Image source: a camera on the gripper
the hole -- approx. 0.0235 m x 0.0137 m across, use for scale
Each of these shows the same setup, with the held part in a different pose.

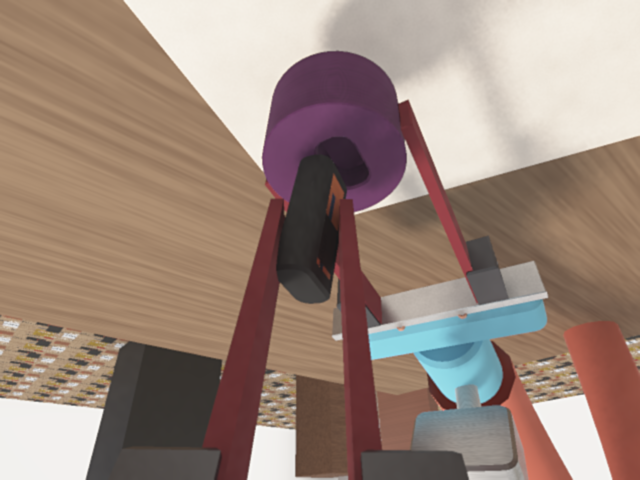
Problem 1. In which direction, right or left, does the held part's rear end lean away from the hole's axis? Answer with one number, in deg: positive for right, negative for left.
-7.5

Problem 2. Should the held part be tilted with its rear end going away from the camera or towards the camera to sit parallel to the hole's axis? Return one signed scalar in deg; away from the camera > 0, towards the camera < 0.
-3.5

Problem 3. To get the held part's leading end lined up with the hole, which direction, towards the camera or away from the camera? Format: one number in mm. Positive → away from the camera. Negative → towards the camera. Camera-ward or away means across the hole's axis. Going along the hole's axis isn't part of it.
-3.0

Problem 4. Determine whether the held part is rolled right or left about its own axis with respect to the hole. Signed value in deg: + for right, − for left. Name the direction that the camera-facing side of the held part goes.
5.5

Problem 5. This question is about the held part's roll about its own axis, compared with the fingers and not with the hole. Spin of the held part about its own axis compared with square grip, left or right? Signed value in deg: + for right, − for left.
-22.7

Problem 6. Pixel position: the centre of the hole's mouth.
[343, 164]

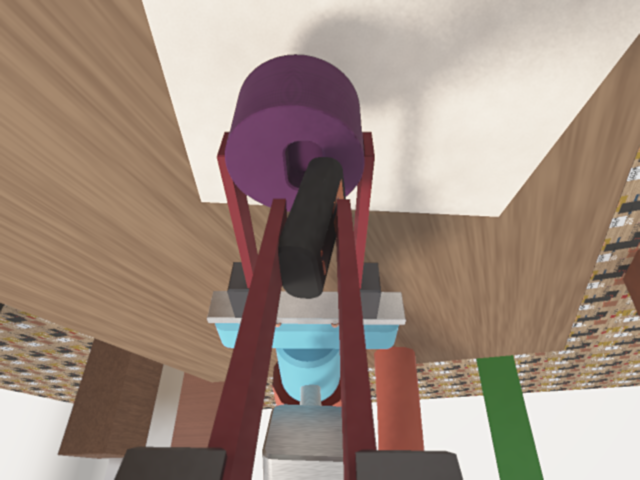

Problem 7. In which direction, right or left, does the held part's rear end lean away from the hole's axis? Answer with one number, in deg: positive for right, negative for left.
-11.0

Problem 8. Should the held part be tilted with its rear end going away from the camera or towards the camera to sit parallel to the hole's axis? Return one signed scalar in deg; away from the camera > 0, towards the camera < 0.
6.6

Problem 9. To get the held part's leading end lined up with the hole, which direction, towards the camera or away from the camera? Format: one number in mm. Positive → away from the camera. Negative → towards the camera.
-0.3

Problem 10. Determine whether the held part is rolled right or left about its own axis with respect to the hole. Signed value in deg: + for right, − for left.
-7.7

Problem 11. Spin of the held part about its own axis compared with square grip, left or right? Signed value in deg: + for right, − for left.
-7.1

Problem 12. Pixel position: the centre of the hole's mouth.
[304, 167]

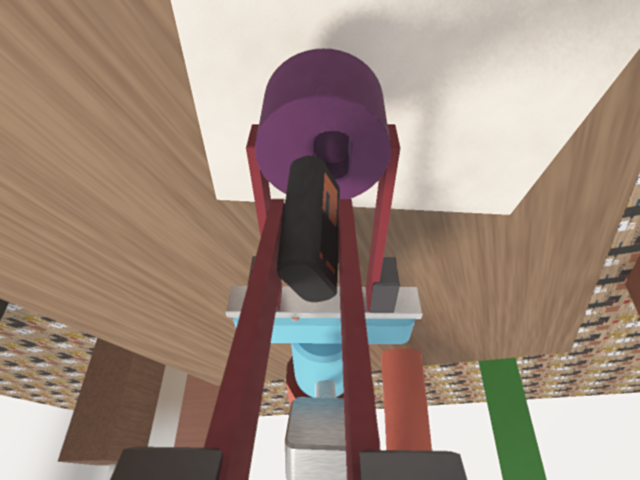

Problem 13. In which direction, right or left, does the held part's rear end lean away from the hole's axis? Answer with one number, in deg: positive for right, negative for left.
-2.0

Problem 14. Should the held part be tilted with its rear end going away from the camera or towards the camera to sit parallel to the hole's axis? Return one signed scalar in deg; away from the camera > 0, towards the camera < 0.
0.0

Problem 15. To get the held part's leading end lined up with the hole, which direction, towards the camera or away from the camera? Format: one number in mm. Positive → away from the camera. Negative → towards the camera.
1.4

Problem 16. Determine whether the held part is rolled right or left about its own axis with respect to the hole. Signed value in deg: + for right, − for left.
-26.4

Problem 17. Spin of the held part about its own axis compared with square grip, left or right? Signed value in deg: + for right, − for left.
-26.4

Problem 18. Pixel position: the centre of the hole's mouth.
[331, 158]
